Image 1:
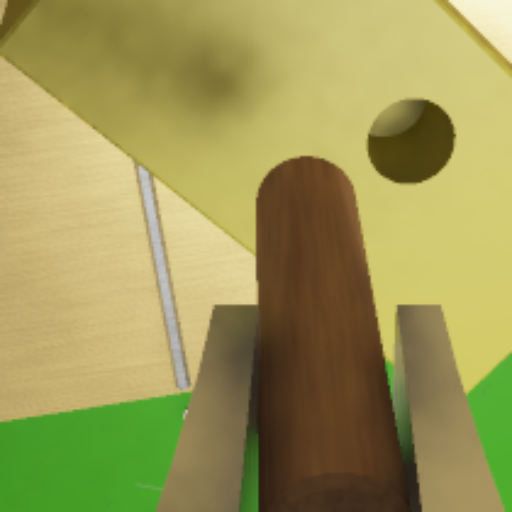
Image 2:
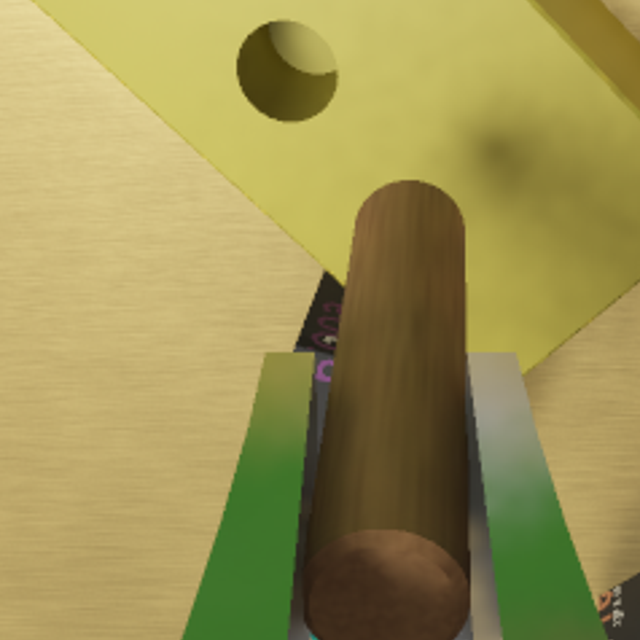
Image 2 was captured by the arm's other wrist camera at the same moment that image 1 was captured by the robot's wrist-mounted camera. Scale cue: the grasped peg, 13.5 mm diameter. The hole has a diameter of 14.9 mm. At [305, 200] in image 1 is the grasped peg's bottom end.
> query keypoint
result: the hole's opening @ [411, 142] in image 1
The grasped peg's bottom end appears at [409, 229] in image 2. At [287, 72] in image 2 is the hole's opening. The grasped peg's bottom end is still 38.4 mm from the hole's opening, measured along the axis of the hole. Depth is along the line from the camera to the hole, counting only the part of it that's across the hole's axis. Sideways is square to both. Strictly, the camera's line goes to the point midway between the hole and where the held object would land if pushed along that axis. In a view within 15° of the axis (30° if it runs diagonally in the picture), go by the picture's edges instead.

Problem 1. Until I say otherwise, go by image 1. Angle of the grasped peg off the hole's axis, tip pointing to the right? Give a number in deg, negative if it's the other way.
5
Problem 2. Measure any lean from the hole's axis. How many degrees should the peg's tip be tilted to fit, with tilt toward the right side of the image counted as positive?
-5°
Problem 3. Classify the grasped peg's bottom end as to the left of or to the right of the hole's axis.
Left
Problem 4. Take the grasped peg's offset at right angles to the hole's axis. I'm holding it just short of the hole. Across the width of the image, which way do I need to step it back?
To the right.
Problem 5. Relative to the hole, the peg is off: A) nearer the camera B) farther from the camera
A
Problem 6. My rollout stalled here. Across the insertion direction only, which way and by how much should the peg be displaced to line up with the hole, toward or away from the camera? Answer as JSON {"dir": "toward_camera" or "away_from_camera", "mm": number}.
{"dir": "away_from_camera", "mm": 15}
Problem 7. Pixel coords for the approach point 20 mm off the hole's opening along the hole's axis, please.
[436, 187]
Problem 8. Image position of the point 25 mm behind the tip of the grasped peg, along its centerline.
[313, 284]
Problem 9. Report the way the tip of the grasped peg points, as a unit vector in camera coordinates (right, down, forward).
[-0.06, -0.52, 0.85]
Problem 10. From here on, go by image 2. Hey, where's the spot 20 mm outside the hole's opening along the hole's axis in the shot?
[258, 118]
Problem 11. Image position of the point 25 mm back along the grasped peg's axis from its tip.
[403, 321]
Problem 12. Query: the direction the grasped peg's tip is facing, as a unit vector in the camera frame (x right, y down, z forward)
[0.03, -0.52, 0.85]
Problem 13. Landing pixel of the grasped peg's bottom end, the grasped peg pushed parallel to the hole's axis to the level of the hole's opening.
[440, 124]
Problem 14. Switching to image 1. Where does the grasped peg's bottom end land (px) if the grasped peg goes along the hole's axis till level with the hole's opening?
[276, 108]
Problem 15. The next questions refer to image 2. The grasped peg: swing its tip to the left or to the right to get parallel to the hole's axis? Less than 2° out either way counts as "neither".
Right
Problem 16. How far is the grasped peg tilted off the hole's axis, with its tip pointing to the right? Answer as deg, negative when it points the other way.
-4
